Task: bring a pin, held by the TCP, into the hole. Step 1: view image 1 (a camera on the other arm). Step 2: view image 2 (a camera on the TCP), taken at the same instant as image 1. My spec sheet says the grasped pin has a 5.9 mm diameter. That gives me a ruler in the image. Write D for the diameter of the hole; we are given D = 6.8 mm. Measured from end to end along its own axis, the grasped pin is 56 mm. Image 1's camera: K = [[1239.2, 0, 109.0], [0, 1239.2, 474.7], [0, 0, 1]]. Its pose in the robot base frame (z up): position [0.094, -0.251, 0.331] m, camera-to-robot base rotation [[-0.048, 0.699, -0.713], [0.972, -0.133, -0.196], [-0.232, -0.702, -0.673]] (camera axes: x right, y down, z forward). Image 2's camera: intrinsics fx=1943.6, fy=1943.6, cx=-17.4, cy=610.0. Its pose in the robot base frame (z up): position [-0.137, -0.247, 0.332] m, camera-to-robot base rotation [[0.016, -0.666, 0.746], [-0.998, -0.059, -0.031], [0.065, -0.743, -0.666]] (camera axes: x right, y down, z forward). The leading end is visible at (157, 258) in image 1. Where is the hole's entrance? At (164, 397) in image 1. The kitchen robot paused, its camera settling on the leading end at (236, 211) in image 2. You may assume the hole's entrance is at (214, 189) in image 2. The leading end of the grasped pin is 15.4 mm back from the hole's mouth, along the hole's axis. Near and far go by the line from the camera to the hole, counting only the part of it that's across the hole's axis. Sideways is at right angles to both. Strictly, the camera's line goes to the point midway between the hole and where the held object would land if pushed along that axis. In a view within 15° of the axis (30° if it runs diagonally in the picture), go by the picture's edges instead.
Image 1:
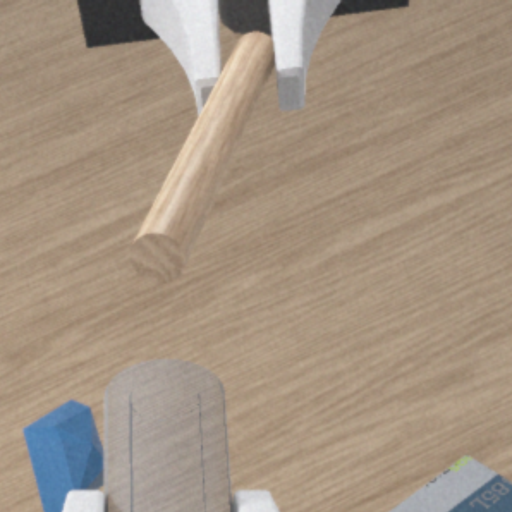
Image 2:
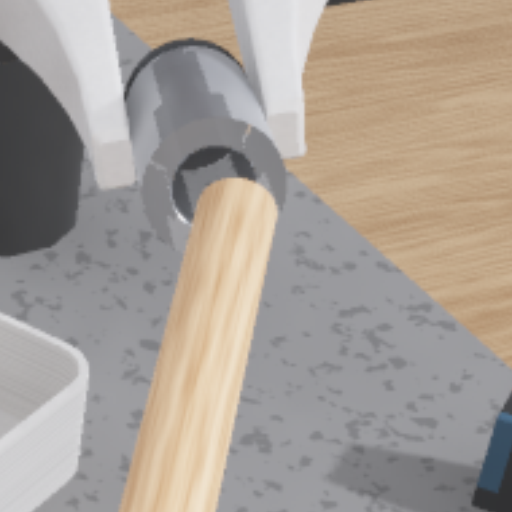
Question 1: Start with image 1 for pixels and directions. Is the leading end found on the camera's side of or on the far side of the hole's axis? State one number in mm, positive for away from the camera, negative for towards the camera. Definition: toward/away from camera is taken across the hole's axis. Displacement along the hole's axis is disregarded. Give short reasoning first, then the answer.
Image 1: leading end at (157, 258), hole at (164, 397)
Image 2: leading end at (236, 211), hole at (214, 189)
Let g be the gap along the axis, d the offset away from image 1's camera, and s the offset to the right in image 1
s ≈ -0.3 mm
In image 1 it looks 14.1 mm out along the axis: 0.79 g - 0.61 d = 14.1
In image 2 it looks 2.1 mm out along the axis: 0.33 g + 0.92 d - 0.22 s = 2.1
Solving: g = 15.3 mm, d = -3.3 mm
Answer: -3.3

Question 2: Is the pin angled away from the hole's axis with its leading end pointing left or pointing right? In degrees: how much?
Left, 15 deg

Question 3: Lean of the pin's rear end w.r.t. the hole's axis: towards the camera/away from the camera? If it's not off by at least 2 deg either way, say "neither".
Away
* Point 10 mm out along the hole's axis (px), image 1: (162, 319)
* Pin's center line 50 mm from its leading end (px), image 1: (248, 69)
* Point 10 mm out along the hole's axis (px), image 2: (227, 230)
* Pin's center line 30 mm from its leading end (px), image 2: (171, 493)
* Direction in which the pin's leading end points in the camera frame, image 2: [0.22, -0.72, 0.65]
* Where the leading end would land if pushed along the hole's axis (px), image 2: (215, 149)
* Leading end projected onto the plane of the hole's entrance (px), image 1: (161, 376)

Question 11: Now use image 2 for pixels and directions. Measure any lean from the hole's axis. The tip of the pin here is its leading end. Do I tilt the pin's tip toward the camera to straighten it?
No.

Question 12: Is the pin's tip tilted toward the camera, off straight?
Yes.
